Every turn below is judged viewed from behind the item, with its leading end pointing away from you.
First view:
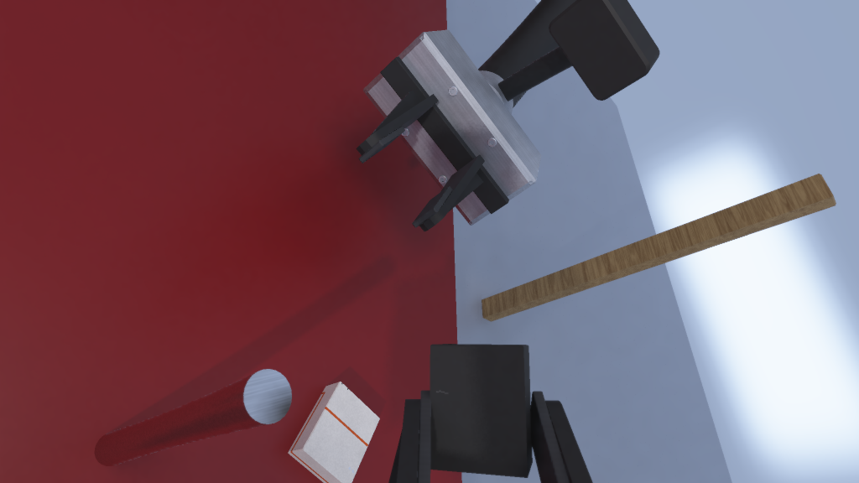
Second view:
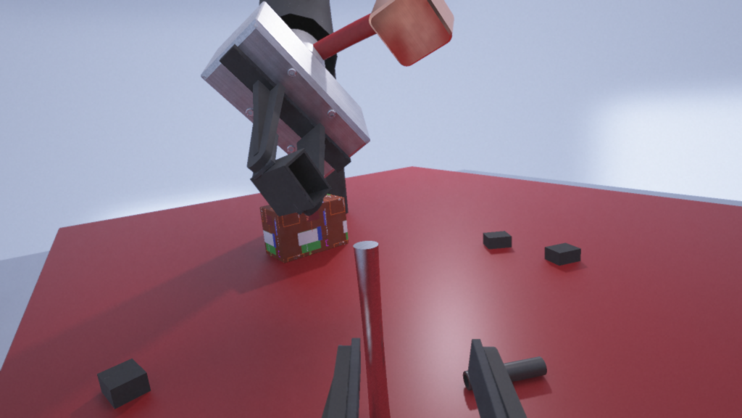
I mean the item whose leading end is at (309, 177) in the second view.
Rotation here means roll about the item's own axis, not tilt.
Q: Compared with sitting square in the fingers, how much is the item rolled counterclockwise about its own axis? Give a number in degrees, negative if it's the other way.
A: +15.9
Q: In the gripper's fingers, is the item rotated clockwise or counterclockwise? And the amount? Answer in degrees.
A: Counterclockwise, 15.9°
